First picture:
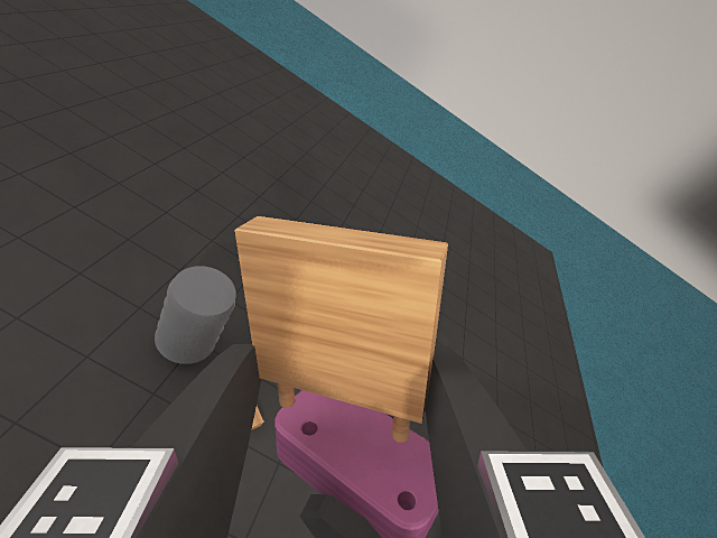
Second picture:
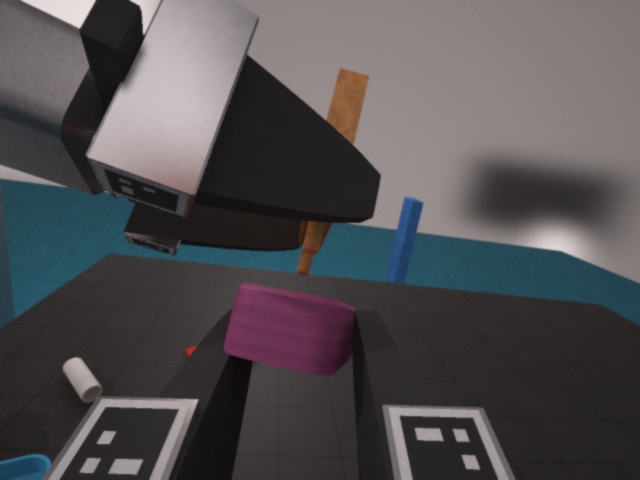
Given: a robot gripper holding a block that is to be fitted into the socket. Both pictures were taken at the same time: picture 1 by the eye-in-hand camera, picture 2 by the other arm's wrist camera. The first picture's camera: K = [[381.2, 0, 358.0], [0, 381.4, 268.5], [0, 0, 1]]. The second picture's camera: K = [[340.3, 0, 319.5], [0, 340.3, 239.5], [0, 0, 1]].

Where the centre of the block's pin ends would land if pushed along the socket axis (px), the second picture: (299, 296)
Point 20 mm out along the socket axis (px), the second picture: (299, 228)
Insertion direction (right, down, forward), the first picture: [-0.08, 0.85, 0.53]
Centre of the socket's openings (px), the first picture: (354, 460)
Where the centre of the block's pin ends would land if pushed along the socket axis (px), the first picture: (339, 440)
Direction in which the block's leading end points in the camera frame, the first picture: [-0.01, 0.88, 0.47]
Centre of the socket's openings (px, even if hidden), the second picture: (286, 293)
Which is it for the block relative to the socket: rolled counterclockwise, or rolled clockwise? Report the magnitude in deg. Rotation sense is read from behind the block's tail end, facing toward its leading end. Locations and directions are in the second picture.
Counterclockwise, 16°
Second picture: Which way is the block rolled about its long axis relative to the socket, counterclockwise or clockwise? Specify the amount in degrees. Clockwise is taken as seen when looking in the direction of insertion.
Counterclockwise, 16°
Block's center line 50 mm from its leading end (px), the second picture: (338, 133)
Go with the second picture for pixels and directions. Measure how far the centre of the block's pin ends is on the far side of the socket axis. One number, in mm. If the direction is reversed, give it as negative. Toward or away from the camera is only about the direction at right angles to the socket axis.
6.4
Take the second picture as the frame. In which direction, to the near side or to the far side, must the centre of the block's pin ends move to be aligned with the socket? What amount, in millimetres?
Near side, 6.4 mm
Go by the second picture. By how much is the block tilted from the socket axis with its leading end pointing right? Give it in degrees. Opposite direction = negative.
-2
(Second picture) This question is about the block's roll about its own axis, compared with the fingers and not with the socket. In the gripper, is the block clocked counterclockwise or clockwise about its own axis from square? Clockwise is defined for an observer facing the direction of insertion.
Clockwise
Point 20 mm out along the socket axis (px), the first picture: (360, 415)
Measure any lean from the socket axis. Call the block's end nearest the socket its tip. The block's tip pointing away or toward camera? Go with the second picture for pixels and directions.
toward
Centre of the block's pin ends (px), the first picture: (341, 419)
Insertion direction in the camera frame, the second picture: [-0.19, 0.96, -0.20]
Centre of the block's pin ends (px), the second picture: (305, 264)
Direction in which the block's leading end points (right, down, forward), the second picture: [-0.22, 0.93, -0.29]
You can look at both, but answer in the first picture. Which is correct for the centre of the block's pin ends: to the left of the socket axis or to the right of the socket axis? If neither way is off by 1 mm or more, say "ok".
Left
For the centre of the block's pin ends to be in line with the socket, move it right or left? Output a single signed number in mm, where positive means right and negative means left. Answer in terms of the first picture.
5.0
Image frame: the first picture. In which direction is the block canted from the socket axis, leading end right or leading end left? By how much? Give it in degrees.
Right, 4°
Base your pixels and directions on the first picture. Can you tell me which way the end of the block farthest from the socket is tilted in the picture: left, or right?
Left
